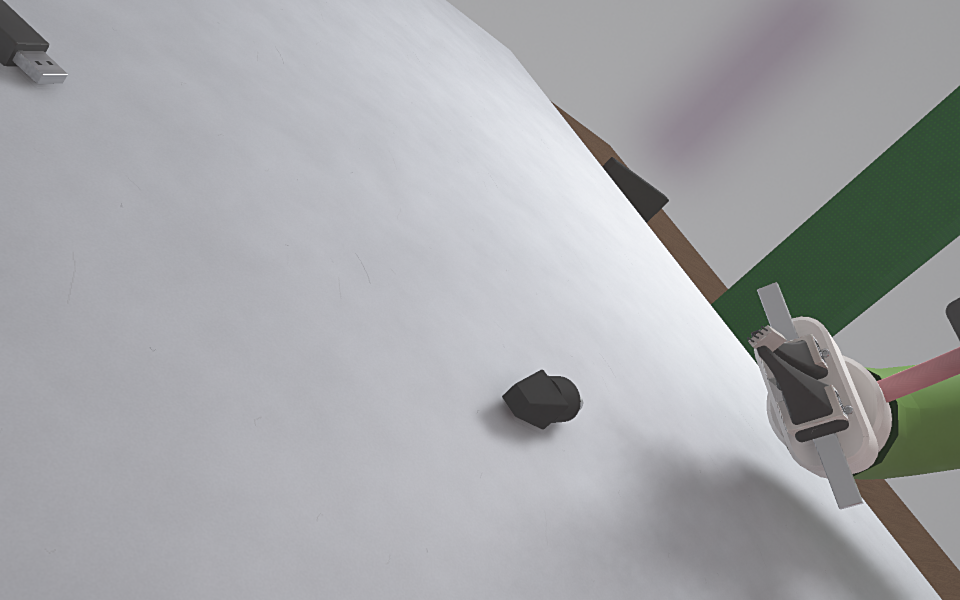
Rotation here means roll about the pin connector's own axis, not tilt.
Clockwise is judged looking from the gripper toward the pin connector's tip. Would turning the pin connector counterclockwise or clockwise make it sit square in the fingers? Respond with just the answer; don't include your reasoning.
Counterclockwise
